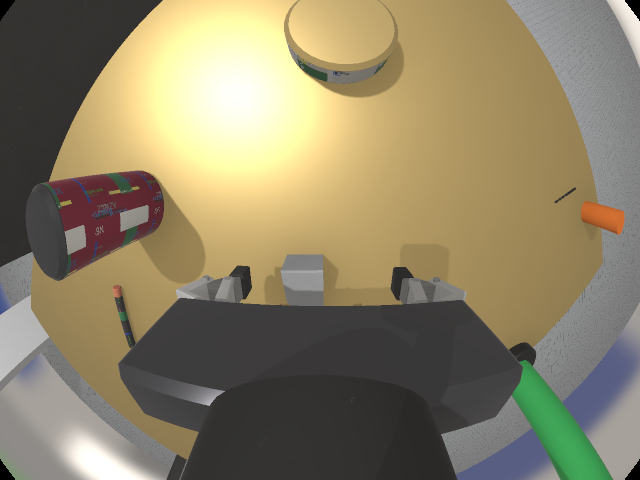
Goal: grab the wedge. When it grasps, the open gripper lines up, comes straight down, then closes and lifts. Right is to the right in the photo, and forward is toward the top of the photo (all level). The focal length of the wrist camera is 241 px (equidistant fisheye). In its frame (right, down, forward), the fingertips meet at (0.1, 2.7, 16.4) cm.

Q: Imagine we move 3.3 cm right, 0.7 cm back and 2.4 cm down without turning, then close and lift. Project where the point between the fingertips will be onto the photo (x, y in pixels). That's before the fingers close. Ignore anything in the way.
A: (362, 273)

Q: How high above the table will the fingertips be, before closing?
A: 2.3 cm

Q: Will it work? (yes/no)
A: no
